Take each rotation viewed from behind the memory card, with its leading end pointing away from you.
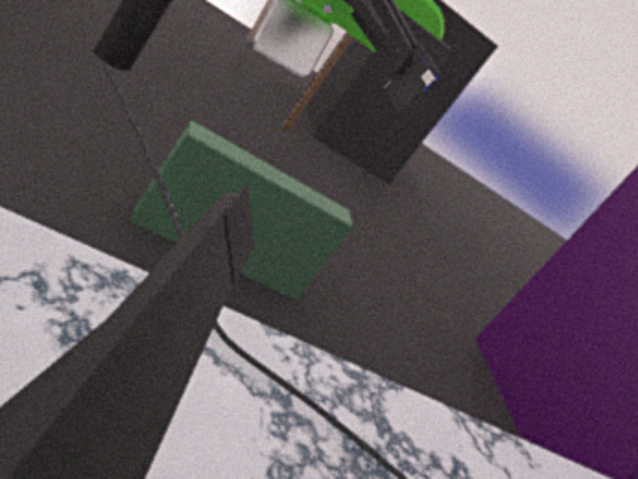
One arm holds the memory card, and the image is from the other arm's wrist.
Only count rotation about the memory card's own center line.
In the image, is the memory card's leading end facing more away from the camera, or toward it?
toward
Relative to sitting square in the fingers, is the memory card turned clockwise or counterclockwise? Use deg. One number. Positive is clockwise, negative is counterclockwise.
-6
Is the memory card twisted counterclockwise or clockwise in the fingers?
counterclockwise
